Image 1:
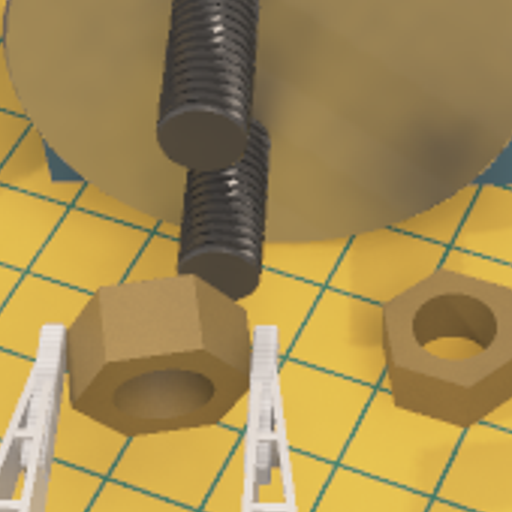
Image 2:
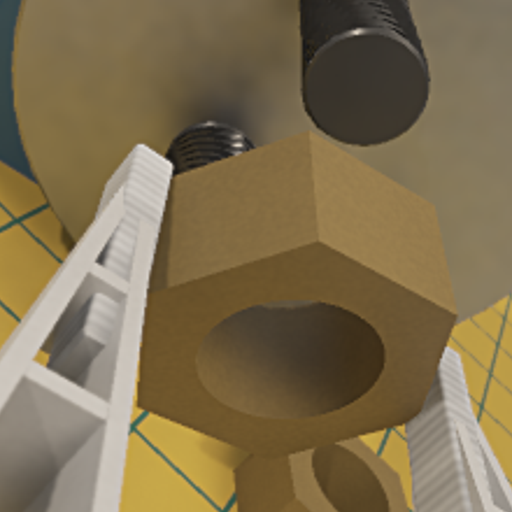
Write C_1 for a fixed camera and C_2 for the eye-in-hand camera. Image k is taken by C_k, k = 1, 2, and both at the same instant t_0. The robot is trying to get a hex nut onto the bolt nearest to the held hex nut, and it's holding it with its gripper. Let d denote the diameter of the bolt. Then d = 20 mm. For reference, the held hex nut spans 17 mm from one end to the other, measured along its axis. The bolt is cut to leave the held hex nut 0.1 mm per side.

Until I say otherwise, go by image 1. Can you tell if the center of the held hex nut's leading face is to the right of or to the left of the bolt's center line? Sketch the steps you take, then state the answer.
Leading end at (154, 320), bolt at (202, 141)
Gap along the axis ≈ 40.0 mm
Pushed straight on, it lands at (171, 174)
Its miss has a component of 26.7 px to the left
Scale that way ≈ 4.74 px/mm
Offset = 26.7 / 4.74 = 5.6 mm
Answer: Left
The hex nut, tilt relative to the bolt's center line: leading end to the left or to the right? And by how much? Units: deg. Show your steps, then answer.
Leading end at (154, 320)
10 mm back along its center line: (160, 363)
If it were straight, that would be at (150, 360)
The difference has a component of 10.0 px to the right
At about 5.06 px/mm, that's 10.0 / 5.06 = 2.0 mm
Its tail end leans asin(2.0 / 10) = 12° that way, so its leading end points to the left
Answer: Left, 12 degrees
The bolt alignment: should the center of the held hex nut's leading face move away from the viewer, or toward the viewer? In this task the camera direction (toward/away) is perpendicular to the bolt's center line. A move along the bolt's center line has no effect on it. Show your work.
Image 1: leading end at (154, 320), bolt at (202, 141)
Image 2: leading end at (284, 250), bolt at (366, 90)
Let g be the gap along the axis, d the offset away from image 1's camera, and s the offset to the right in image 1
s ≈ -5.6 mm
In image 1 it looks 36.6 mm out along the axis: 0.72 g + 0.69 d + 0.01 s = 36.6
In image 2 it looks -12.5 mm across the axis (right is positive): -0.85 d + 0.52 s = -12.5
Solving: g = 40.1 mm, d = 11.3 mm
Answer: Toward
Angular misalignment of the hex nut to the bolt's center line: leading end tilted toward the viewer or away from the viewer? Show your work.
Leading end at (154, 320)
10 mm back along its center line: (160, 363)
If it were straight, that would be at (150, 360)
The difference has a component of 3.6 px away from the viewer
At about 3.02 px/mm, that's 3.6 / 3.02 = 1.2 mm
Its tail end leans asin(1.2 / 10) = 7° that way, so its leading end points toward the viewer
Answer: Toward
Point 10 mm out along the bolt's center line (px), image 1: (198, 176)
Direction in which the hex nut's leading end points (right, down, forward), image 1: [-0.14, -0.88, 0.45]
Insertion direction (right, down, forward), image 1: [0.04, -0.81, 0.58]
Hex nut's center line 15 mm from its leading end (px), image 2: (290, 348)
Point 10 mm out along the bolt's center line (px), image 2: (370, 118)
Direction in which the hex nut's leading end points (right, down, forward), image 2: [-0.04, -0.69, 0.72]
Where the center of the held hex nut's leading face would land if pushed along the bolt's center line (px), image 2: (286, 111)
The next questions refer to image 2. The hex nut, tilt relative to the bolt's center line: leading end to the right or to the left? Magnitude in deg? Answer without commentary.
Left, 1 degree
